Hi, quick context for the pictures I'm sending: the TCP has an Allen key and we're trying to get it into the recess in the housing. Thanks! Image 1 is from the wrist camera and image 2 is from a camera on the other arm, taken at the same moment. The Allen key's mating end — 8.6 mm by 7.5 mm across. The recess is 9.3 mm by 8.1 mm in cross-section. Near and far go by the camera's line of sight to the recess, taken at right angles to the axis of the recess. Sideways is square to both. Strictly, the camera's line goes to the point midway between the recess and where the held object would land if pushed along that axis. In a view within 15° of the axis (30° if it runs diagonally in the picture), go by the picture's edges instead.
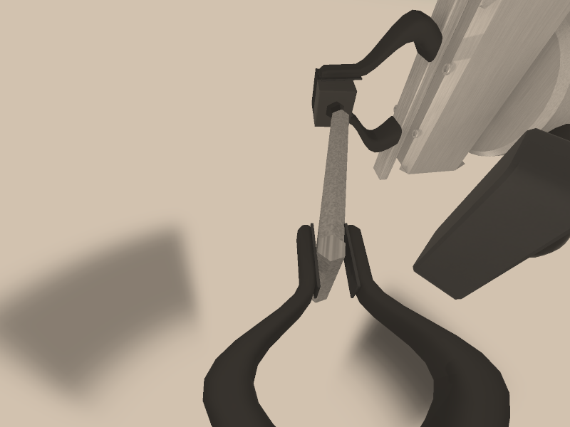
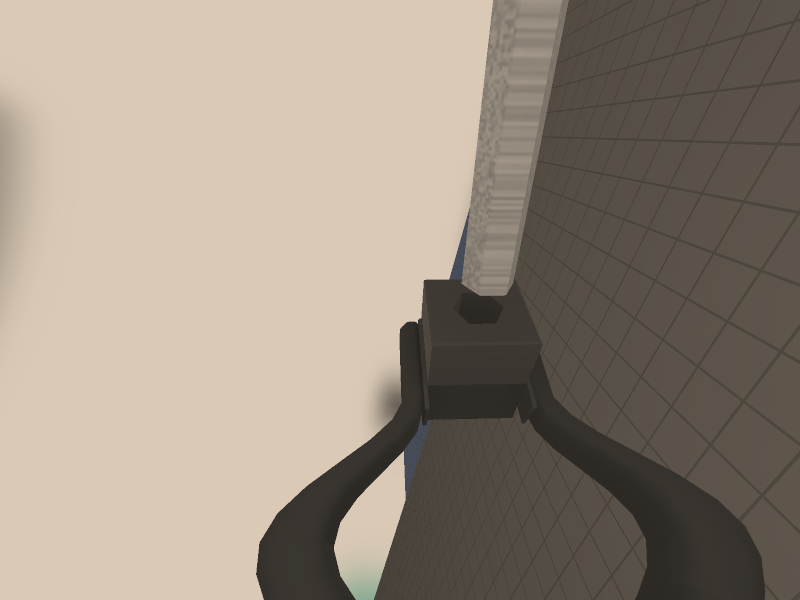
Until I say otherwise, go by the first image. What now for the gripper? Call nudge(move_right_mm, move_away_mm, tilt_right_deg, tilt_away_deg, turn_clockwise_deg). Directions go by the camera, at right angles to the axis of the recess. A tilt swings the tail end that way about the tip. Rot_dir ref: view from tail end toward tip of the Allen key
nudge(-1.5, -0.4, 9, 4, 0)
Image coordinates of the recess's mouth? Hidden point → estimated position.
(334, 110)
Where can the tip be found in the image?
(339, 117)
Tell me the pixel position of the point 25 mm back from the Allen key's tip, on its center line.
(337, 150)
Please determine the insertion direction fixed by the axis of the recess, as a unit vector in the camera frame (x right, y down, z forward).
[-0.01, -0.78, 0.63]
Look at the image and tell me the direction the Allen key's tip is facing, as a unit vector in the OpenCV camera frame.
[0.17, -0.76, 0.62]
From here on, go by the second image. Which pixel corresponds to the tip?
(486, 285)
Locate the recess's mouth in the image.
(478, 307)
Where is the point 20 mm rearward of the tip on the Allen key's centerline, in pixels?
(506, 159)
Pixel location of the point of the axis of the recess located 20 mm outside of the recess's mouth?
(499, 207)
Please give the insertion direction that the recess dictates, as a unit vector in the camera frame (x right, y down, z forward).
[-0.01, 0.74, 0.67]
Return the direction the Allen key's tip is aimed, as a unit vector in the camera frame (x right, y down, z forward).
[-0.01, 0.85, 0.53]
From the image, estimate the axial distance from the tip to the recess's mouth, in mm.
6.4 mm
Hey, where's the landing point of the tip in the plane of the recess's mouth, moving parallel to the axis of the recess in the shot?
(480, 313)
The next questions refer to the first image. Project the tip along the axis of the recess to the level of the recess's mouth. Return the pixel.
(338, 110)
